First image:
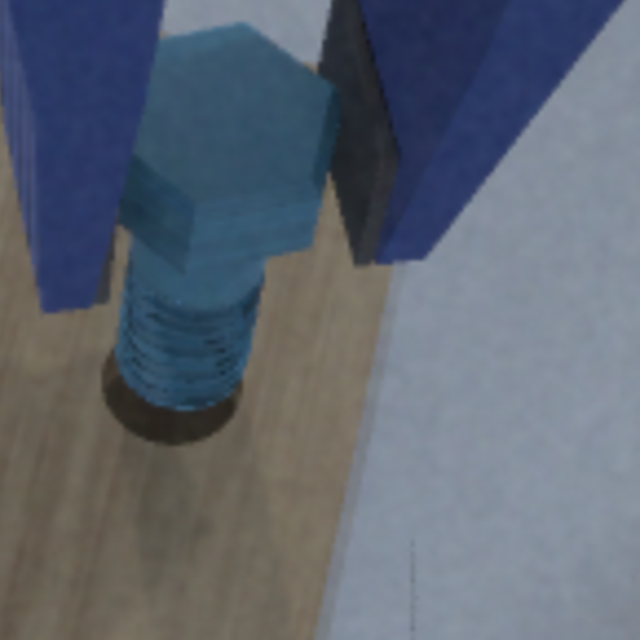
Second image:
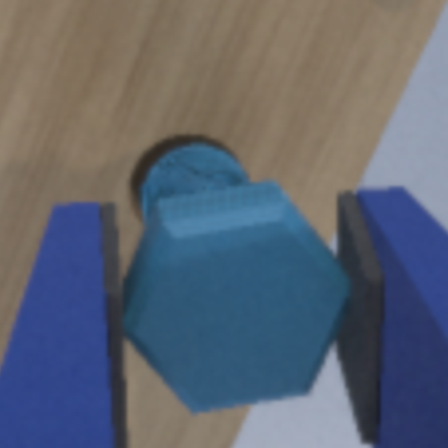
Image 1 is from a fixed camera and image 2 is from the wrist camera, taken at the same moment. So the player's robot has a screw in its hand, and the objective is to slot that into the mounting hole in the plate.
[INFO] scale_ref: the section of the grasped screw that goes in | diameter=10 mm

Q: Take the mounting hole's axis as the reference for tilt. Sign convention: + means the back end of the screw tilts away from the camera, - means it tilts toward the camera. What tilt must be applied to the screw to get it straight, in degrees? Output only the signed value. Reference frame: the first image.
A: -4.6

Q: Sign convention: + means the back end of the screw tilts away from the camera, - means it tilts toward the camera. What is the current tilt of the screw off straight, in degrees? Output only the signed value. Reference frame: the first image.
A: +4.6

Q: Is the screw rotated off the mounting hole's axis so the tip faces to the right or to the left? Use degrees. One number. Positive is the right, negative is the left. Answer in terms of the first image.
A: -1.2
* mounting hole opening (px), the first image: (171, 382)
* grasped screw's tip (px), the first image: (181, 357)
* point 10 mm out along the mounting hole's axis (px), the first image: (180, 315)
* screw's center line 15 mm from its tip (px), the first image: (200, 238)
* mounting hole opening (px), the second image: (187, 189)
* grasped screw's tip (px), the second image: (195, 196)
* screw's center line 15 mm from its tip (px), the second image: (216, 251)
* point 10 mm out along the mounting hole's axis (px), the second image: (194, 231)
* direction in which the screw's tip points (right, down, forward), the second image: [-0.01, -0.37, 0.93]
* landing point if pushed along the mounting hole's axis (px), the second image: (193, 184)
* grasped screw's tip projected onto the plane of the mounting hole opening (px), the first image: (178, 376)
